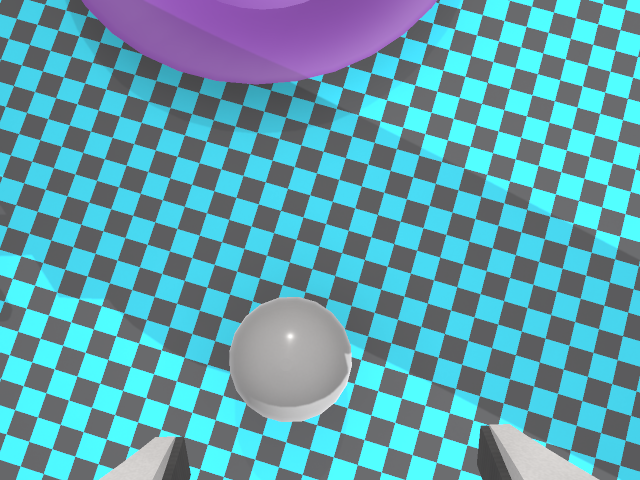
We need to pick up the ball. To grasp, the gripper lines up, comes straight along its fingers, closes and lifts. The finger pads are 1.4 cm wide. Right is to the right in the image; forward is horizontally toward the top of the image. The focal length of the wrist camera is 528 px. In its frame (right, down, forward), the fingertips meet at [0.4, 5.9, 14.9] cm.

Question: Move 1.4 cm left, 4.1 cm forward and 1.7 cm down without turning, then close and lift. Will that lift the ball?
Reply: No
